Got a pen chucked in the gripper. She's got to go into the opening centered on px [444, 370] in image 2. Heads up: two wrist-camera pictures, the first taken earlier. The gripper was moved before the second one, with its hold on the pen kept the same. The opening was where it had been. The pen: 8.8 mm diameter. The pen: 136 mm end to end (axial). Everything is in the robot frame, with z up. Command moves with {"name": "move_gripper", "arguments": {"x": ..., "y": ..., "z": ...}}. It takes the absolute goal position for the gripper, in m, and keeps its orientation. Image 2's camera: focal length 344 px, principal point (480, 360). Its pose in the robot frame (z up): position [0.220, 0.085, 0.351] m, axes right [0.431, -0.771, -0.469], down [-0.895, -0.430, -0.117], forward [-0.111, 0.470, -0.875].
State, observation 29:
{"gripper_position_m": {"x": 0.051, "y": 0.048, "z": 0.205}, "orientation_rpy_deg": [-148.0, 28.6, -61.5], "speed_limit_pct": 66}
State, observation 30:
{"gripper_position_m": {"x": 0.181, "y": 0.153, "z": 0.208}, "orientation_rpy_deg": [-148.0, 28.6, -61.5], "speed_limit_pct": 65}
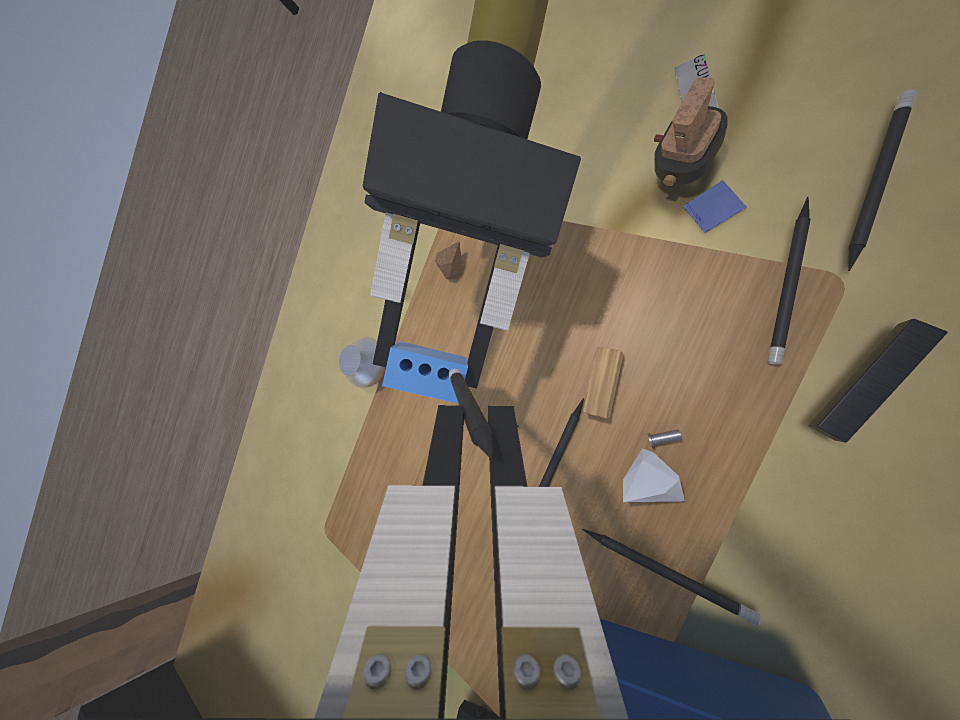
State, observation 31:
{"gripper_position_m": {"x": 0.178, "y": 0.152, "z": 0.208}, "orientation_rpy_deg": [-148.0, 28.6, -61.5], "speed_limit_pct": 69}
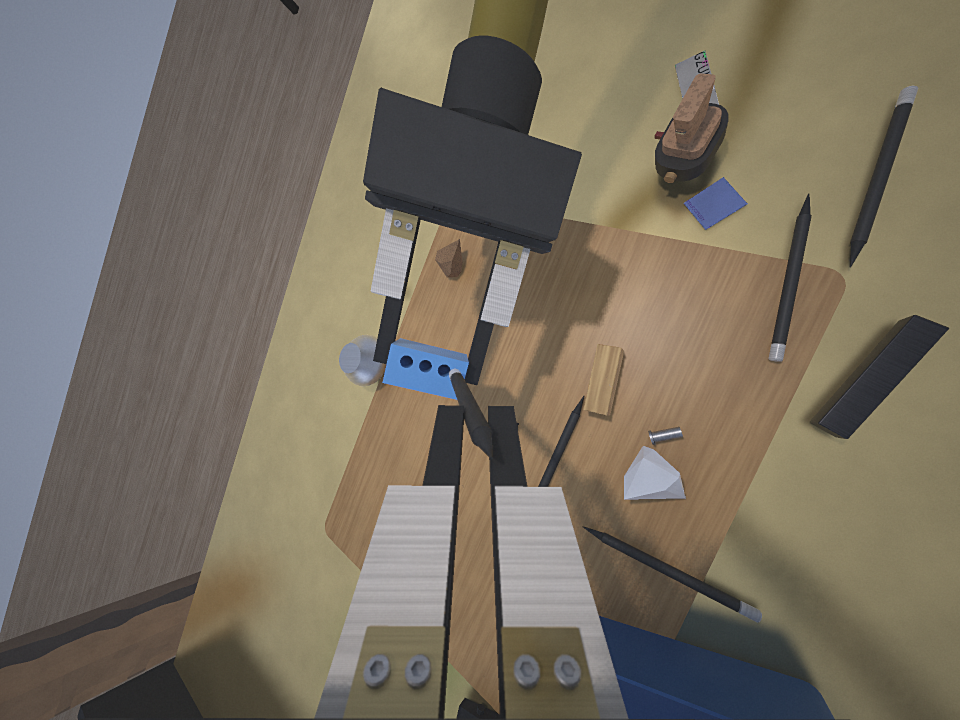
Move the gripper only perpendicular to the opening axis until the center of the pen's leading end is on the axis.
{"name": "move_gripper", "arguments": {"x": 0.176, "y": 0.158, "z": 0.213}}
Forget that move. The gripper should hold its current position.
{"name": "move_gripper", "arguments": {"x": 0.178, "y": 0.152, "z": 0.208}}
